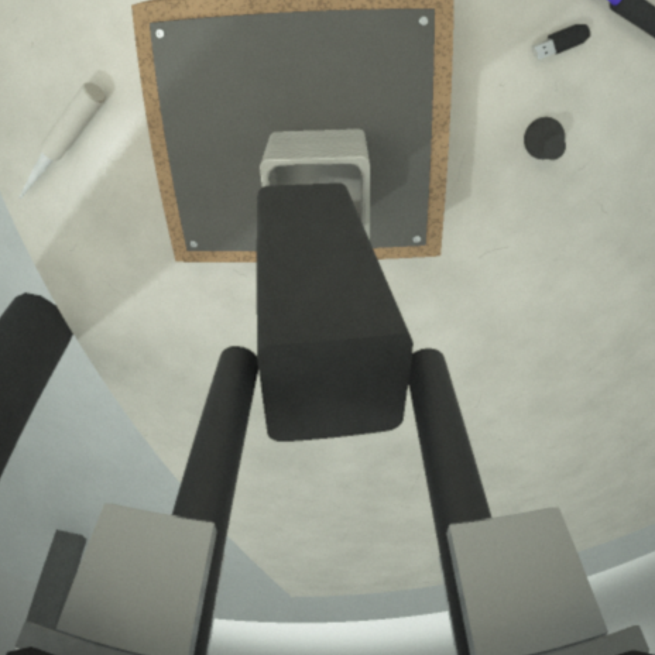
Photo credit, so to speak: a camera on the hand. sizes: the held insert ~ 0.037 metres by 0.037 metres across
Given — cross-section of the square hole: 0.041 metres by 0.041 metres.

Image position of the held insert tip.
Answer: x=303, y=225
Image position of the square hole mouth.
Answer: x=316, y=207
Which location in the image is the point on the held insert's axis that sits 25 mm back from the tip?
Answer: x=309, y=255
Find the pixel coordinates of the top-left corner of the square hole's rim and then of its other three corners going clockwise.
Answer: x=266, y=167, x=362, y=164, x=363, y=244, x=275, y=246
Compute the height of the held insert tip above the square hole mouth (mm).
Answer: 15.9
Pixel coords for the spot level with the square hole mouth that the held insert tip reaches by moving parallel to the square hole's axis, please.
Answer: x=305, y=206
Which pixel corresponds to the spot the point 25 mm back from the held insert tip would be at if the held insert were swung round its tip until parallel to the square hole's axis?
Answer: x=300, y=260
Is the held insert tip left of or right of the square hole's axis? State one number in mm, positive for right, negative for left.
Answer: -5.0
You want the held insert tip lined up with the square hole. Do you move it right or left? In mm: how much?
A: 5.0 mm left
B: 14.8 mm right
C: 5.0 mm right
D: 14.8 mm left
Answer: C
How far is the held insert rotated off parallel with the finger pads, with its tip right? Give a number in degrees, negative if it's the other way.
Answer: -8
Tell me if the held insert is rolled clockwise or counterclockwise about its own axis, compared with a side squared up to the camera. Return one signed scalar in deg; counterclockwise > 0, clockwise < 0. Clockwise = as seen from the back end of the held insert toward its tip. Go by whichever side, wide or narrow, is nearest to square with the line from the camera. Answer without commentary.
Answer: -8
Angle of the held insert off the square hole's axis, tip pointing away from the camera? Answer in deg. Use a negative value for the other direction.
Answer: 5
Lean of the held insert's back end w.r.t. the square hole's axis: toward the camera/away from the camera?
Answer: toward
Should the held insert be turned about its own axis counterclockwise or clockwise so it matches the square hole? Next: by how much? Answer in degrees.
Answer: 3° counterclockwise
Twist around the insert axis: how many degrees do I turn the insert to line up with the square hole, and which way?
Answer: 3°, counterclockwise
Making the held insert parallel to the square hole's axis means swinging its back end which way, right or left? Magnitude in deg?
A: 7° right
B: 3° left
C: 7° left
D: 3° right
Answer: C
